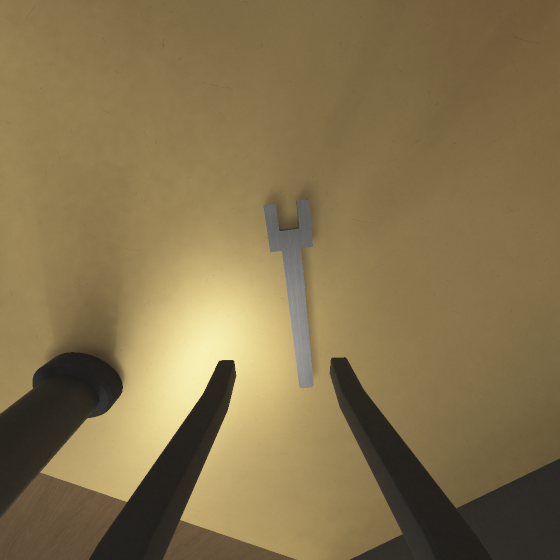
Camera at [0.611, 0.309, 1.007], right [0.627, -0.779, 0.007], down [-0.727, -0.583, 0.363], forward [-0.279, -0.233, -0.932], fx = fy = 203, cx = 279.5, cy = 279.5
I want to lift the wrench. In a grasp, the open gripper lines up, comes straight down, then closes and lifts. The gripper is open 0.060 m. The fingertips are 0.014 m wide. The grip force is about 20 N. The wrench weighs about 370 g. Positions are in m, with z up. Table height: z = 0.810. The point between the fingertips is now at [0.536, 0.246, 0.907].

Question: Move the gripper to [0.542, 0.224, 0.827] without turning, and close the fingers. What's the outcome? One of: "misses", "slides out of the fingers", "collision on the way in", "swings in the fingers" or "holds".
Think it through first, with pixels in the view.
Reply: Open fingertips: [271, 314] and [330, 313]
Their height above the table: 0.017 m
Way in: clear.
Between the pads: nothing. They close 0.006 m short of it.
Answer: misses

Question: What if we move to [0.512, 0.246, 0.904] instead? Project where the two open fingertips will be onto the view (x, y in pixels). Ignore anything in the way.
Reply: [216, 386] and [304, 384]

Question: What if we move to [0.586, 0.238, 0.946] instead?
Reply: [301, 377] and [453, 373]
